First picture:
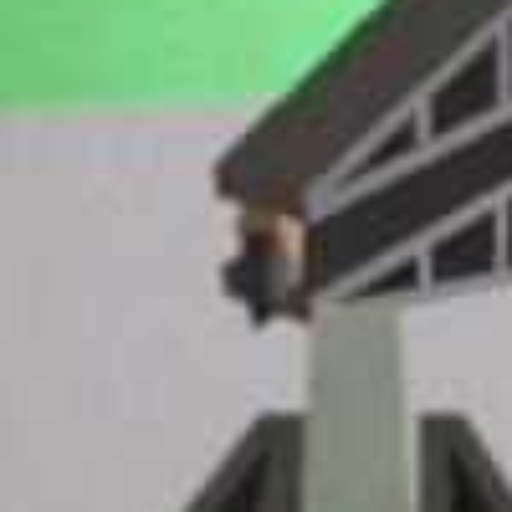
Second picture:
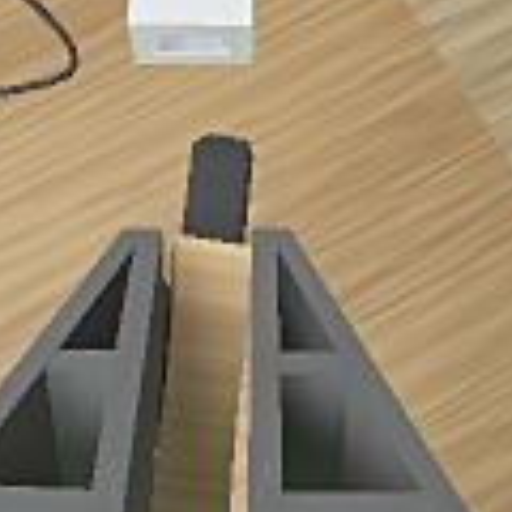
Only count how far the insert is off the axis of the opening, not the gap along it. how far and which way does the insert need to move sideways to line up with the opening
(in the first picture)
8.7 mm right

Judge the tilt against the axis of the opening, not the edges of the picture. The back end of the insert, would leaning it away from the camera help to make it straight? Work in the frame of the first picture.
No

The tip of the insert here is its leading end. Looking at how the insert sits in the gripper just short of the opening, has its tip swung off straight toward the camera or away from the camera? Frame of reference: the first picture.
Its tip has swung 5° toward the camera.

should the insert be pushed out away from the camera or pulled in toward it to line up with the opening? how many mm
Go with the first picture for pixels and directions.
pushed out away from the camera, 2.1 mm

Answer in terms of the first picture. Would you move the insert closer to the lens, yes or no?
No
